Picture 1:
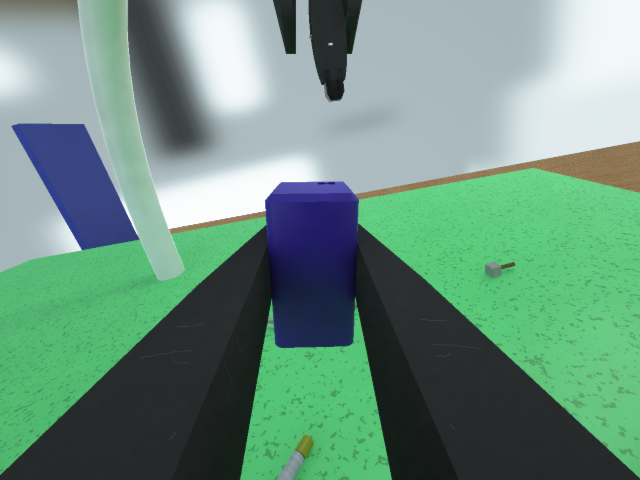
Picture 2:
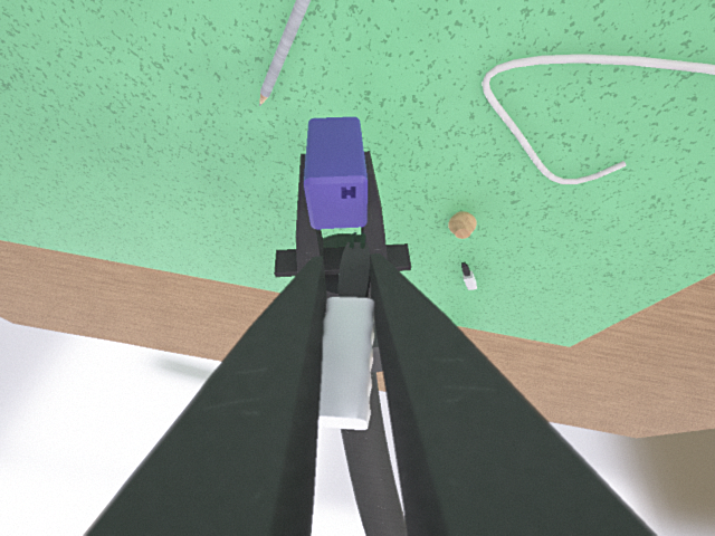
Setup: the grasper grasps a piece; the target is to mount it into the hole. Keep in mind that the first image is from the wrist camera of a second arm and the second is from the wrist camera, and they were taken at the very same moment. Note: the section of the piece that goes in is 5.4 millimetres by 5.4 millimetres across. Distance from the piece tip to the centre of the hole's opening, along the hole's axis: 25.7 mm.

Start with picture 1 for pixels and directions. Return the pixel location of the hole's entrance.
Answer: (326, 183)
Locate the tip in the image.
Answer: (335, 100)
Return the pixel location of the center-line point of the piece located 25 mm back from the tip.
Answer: (324, 5)
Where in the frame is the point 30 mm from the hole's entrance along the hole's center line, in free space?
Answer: (326, 84)
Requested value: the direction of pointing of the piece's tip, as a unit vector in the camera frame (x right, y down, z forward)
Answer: [0.14, 0.93, 0.32]
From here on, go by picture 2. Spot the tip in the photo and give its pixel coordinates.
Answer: (359, 235)
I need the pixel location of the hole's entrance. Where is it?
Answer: (348, 192)
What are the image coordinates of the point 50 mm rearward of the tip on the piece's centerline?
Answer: (345, 373)
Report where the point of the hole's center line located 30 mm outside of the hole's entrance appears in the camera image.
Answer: (351, 247)
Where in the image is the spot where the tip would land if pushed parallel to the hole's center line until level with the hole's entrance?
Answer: (355, 190)
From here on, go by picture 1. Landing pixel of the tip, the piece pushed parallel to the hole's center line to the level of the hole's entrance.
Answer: (334, 182)
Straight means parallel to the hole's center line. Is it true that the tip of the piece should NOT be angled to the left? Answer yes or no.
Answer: no
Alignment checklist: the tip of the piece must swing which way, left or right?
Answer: left
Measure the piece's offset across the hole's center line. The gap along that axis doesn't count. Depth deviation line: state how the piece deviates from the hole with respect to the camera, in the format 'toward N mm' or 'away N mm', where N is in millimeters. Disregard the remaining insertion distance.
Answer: away 1.3 mm
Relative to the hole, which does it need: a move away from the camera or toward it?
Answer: toward
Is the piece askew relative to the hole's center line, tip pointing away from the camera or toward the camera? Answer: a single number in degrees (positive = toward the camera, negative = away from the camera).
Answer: -1
